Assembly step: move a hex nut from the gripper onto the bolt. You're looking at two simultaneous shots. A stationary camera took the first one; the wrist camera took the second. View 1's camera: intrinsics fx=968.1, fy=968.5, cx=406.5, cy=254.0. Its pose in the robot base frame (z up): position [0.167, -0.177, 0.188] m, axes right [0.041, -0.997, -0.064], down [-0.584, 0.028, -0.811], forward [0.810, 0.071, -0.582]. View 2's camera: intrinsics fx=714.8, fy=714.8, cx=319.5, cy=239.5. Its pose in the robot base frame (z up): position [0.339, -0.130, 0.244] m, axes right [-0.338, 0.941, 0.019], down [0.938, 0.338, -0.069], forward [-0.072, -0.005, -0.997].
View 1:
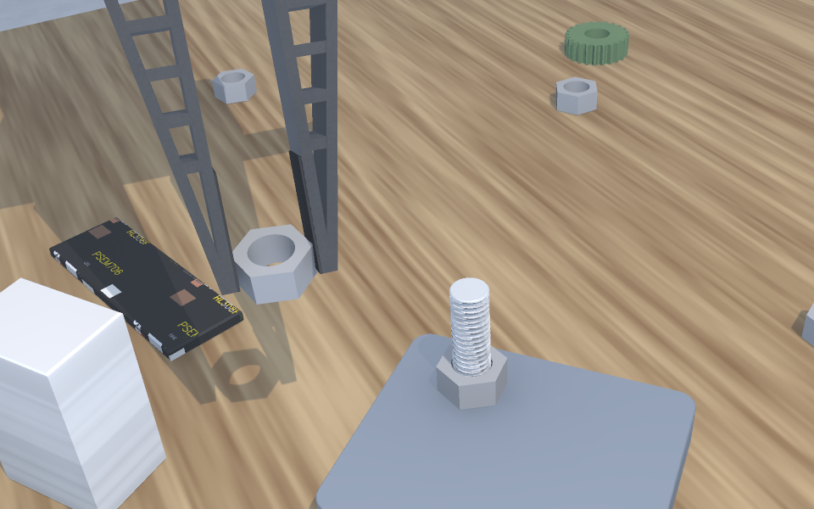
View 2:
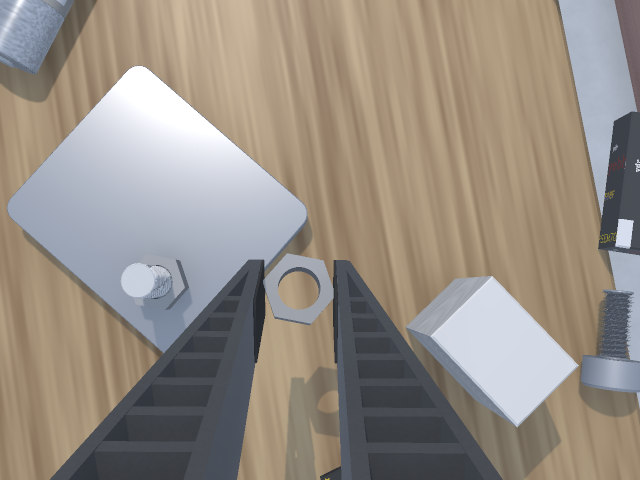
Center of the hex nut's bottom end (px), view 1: (277, 278)
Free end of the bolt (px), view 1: (469, 289)
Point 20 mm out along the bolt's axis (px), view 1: (466, 220)
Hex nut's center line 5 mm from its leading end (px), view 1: (273, 261)
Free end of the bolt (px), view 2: (137, 280)
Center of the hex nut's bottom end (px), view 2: (298, 291)
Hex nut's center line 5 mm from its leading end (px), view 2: (298, 289)
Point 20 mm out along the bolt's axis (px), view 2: (118, 279)
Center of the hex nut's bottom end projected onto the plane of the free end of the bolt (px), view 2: (298, 291)
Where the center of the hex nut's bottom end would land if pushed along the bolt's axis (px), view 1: (285, 326)

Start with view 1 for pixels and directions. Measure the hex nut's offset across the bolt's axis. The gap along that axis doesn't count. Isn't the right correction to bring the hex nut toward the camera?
No

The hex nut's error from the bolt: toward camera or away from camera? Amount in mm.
Toward camera, 7 mm.

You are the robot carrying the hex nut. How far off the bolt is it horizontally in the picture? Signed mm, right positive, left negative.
-44 mm

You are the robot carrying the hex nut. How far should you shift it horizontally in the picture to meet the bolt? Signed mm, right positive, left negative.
+44 mm

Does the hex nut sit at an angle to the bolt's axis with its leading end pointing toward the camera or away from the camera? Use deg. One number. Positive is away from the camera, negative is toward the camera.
6

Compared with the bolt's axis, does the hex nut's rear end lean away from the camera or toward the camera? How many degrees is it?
Toward, 6°
